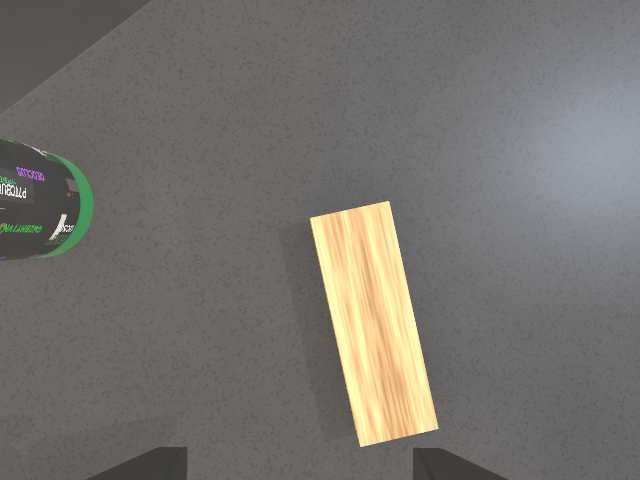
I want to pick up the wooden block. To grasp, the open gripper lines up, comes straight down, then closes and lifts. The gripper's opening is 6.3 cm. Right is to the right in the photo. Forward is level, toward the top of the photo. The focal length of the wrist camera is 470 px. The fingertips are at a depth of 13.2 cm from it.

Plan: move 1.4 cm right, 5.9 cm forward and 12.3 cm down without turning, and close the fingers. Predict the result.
A finger hits the wooden block on the way in.
